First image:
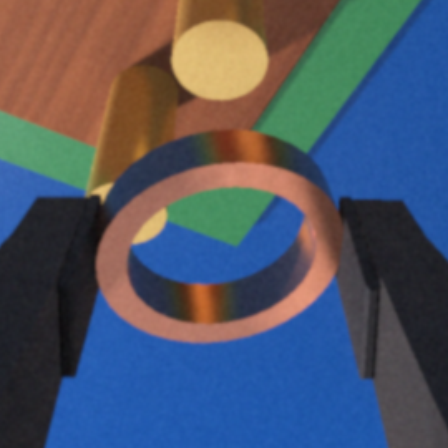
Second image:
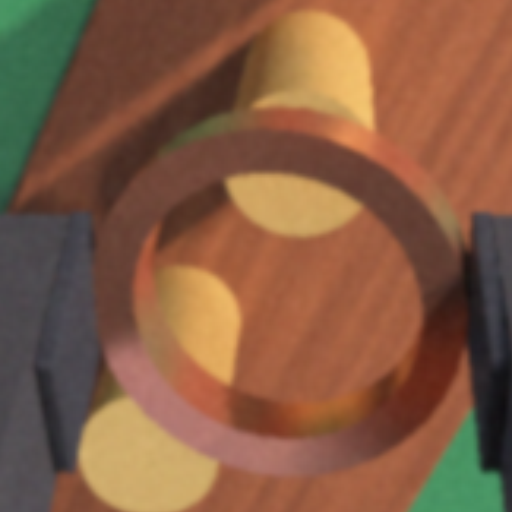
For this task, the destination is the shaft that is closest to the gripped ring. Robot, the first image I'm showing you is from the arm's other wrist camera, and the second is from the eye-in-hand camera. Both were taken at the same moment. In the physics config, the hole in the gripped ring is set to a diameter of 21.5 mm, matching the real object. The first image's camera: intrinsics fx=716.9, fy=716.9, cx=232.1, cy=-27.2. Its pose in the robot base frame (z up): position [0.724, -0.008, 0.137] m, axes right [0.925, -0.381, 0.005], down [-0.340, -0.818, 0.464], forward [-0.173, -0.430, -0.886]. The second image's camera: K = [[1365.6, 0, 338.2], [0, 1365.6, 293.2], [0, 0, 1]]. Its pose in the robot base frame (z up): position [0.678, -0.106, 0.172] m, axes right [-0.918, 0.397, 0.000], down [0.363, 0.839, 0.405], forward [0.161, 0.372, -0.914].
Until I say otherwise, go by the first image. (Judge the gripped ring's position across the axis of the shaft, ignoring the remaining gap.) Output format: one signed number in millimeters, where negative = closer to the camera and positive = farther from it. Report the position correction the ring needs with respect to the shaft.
-1

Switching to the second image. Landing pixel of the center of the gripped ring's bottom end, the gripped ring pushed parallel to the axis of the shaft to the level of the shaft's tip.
x=299, y=153

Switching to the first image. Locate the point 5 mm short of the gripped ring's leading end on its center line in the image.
x=222, y=254

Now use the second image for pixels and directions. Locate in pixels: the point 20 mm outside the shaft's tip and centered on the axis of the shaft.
x=293, y=239

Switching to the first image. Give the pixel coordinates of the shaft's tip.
x=219, y=61

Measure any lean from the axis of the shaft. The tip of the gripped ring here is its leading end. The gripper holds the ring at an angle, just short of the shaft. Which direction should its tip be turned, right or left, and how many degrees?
Right, 7.9 degrees

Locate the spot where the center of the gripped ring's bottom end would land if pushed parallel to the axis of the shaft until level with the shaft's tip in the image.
x=219, y=67

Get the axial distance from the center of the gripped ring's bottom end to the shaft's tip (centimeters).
3.2 cm

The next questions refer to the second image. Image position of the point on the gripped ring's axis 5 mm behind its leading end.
x=277, y=308

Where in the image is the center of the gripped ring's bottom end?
x=289, y=281

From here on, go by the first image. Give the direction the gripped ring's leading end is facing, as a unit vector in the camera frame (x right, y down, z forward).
[-0.14, -0.45, 0.88]

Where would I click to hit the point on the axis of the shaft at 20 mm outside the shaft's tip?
x=218, y=147

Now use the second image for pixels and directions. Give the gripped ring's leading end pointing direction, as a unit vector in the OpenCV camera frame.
[0.14, -0.41, 0.90]

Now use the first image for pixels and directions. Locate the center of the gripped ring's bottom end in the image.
x=216, y=221

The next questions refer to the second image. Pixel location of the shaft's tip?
x=299, y=165
